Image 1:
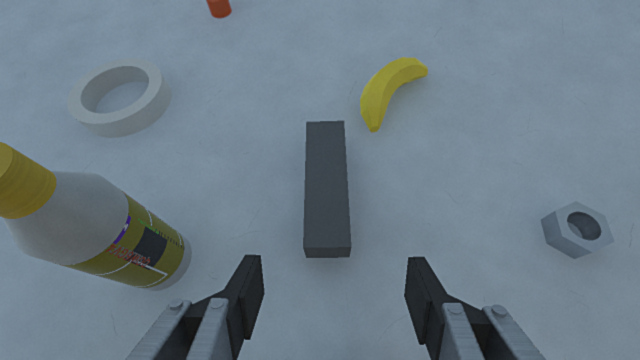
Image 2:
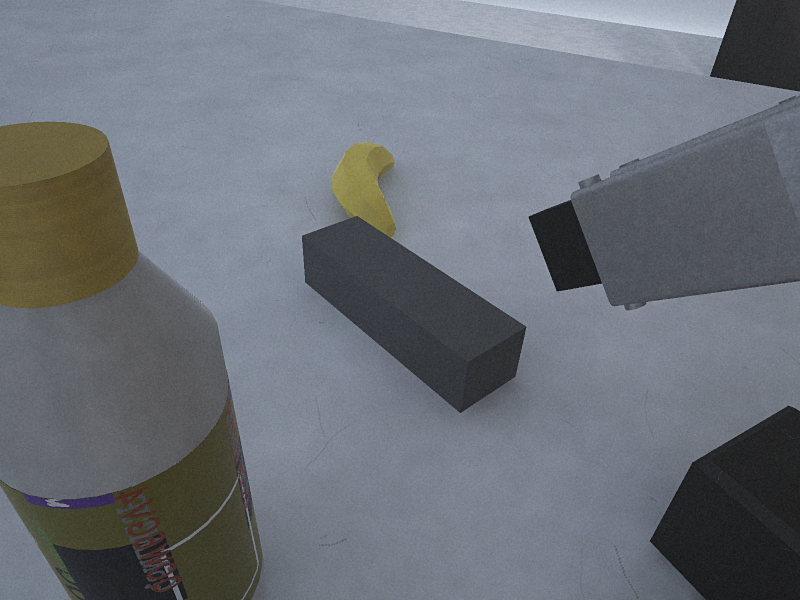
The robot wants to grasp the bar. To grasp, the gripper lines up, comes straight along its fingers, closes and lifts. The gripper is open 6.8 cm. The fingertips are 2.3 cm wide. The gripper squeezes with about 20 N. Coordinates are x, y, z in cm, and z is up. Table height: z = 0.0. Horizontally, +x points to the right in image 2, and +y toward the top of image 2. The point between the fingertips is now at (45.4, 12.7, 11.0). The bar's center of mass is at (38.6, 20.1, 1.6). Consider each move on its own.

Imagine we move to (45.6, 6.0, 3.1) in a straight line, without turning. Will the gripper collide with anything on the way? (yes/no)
yes

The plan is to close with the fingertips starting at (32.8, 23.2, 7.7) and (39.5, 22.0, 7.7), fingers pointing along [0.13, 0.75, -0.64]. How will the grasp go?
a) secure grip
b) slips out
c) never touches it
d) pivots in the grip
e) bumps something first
c

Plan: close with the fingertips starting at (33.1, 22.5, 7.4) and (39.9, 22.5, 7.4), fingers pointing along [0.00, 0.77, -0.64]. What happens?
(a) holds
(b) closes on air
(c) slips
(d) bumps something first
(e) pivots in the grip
b

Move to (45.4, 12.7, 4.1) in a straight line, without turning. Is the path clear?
Yes

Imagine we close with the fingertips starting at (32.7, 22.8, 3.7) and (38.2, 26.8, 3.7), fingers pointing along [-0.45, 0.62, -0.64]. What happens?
It's held firmly, and lifts cleanly.

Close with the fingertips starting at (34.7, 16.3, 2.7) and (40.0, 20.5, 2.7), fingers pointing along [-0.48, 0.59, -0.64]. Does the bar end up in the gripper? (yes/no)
no
